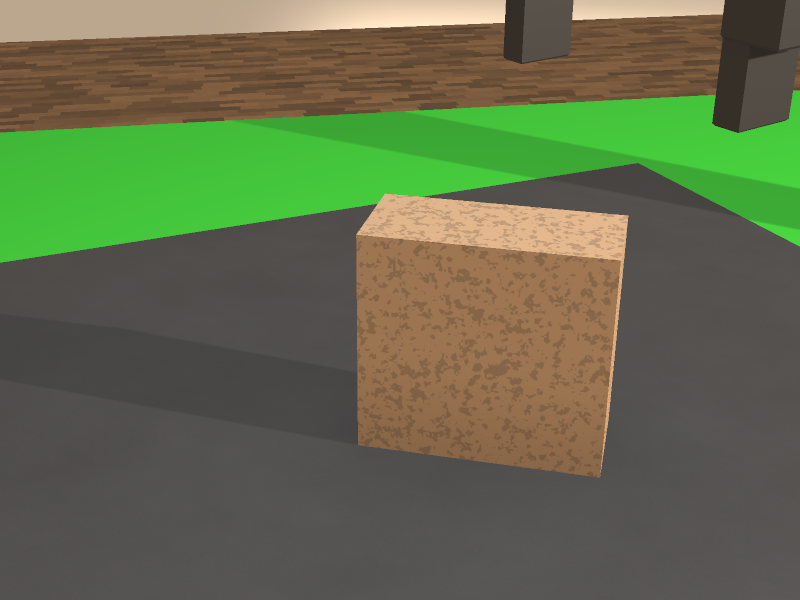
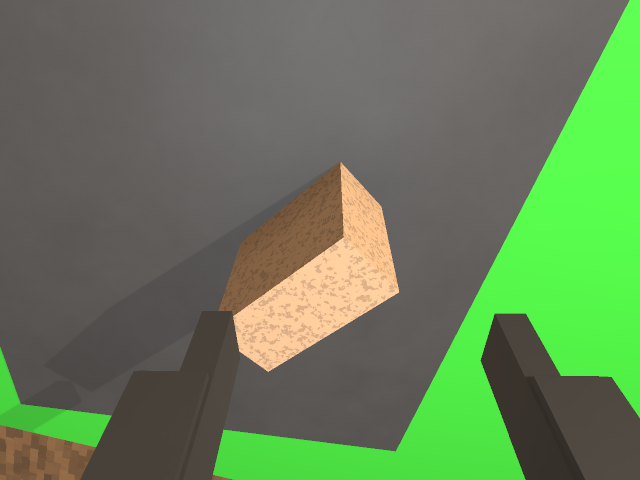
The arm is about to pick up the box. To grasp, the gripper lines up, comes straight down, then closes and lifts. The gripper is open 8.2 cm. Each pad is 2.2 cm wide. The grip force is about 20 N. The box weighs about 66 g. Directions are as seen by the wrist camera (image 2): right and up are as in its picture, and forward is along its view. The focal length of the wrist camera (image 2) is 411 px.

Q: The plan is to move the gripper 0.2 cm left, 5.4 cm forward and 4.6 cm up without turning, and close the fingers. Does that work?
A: No.

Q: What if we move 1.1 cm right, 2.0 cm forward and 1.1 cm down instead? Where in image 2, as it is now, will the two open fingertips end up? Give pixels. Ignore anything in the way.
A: (277, 351) and (495, 354)

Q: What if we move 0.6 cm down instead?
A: (236, 351) and (486, 354)

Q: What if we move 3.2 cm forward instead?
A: (252, 316) and (454, 317)

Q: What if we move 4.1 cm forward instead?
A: (256, 312) and (447, 313)
